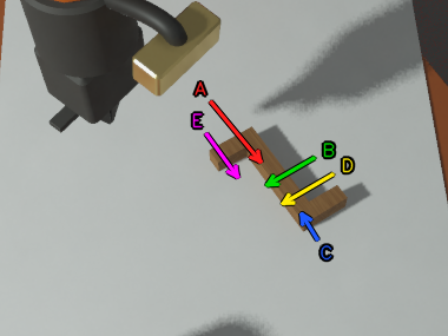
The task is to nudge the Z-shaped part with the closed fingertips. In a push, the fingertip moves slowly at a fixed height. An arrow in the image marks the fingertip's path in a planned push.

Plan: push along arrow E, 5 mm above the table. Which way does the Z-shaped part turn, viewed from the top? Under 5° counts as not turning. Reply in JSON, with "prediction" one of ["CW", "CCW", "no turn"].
{"prediction": "CCW"}
